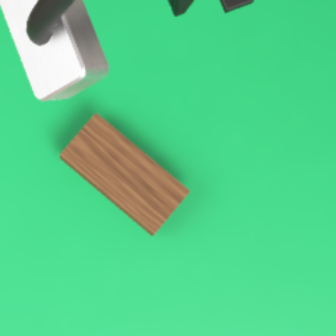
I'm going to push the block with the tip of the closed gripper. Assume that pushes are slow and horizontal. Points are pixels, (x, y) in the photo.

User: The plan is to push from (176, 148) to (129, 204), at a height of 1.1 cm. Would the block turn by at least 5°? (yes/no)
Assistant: yes
